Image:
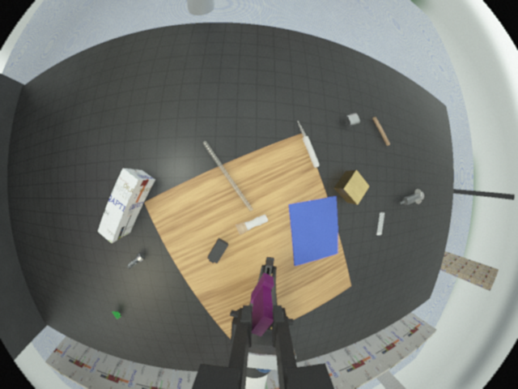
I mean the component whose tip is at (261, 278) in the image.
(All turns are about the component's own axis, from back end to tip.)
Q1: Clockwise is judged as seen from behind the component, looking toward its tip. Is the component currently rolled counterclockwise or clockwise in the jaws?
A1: Clockwise
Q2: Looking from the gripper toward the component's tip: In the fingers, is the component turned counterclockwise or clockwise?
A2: Clockwise
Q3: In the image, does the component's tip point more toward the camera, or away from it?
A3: Away
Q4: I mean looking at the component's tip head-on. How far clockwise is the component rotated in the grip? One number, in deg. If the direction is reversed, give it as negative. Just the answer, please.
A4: -28
